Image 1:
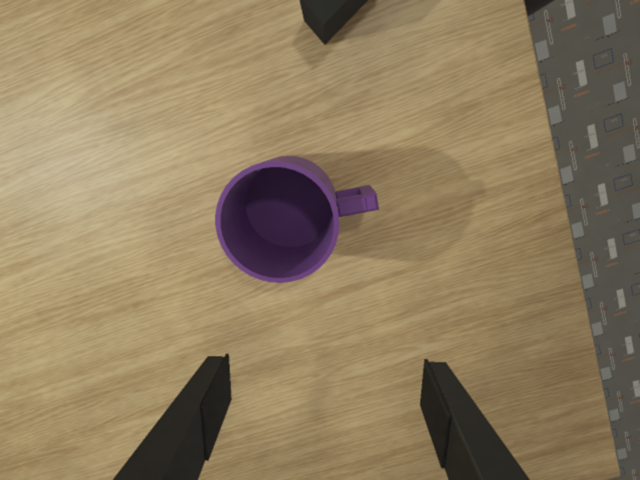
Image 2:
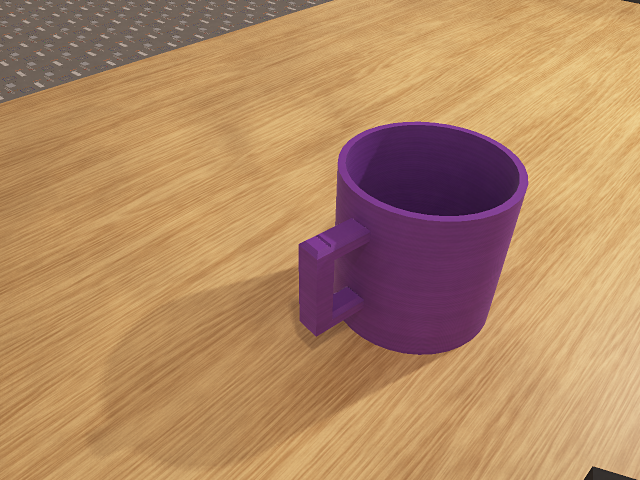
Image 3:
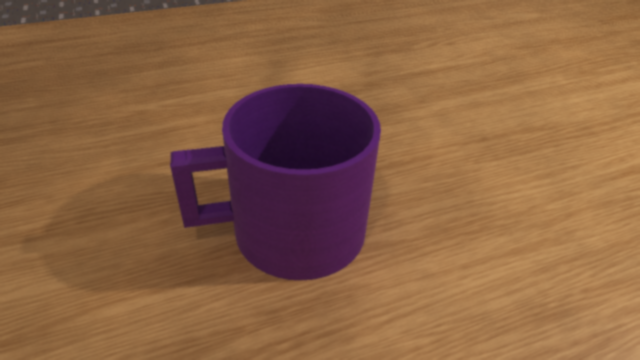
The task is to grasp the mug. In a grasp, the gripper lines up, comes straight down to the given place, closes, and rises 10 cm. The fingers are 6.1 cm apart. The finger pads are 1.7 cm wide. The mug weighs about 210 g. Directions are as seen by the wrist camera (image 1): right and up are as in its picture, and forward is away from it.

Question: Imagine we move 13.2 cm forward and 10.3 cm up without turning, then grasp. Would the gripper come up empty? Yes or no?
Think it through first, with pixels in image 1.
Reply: Open fingertips: (277, 153) and (367, 154)
Their height above the table: 5.8 cm
Way in: a finger hits the mug at (271, 161).
Answer: Yes
